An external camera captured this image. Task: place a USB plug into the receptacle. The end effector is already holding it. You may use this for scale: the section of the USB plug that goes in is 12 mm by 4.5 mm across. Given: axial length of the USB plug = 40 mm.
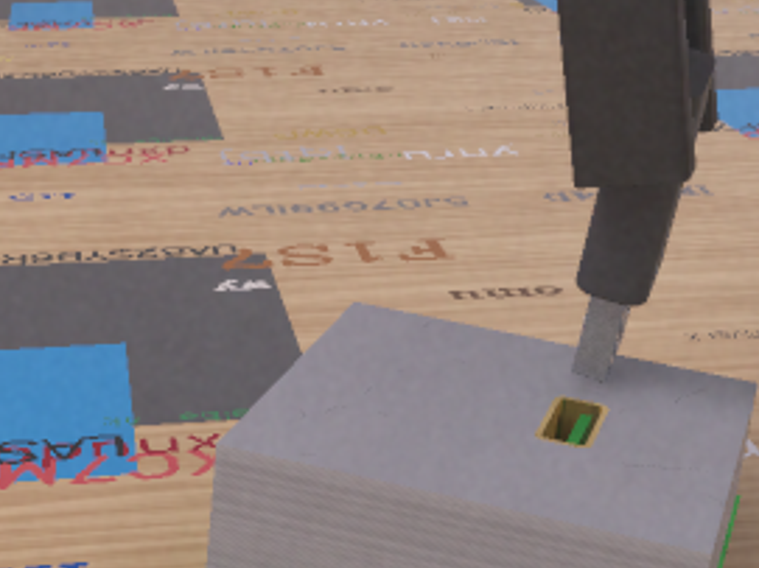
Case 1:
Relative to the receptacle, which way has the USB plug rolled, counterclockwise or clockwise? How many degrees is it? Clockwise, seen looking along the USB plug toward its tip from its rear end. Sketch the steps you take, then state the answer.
Across its tip, its midline runs from [579, 351] to [613, 361]
Matched to the receptacle, that would run from [579, 350] to [613, 361]
So it's rolled about 1° counterclockwise
Answer: 1° counterclockwise
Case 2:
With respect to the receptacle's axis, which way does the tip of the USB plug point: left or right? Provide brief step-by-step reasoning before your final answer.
Tip at [596, 356]
20 mm back along its center line: [633, 216]
If it were straight, that would be at [621, 205]
The difference has a component of 14.3 px right
At about 8.3 px/mm, that's 14.3 / 8.3 = 1.7 mm
Its rear end leans asin(1.7 / 20) = 5° that way, so its tip points left
Answer: left
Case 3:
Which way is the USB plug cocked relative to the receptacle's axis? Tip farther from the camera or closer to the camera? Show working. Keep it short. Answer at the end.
If it were straight, the USB plug would be seen about 69° from end-on
It's seen about 60° from end-on
Its rear end leans 69 - 60 = 9° closer to the camera, so its tip points farther from the camera
Answer: farther
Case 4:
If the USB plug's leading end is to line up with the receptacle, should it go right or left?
left
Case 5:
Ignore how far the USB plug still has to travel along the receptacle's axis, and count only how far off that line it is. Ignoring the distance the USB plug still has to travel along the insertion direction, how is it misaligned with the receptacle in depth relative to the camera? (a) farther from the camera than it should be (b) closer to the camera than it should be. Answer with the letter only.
a
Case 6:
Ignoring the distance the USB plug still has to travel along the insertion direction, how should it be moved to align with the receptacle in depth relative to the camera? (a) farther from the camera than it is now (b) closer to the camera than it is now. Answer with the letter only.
b
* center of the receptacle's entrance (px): [572, 421]
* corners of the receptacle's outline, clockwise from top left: [561, 398], [603, 407], [585, 446], [540, 437]
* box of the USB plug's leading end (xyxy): [570, 329, 622, 383]
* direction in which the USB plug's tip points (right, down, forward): [-0.17, 0.84, 0.51]
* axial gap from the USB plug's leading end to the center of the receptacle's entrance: 2.1 mm
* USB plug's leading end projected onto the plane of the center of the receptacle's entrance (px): [594, 371]
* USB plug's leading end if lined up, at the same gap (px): [575, 405]
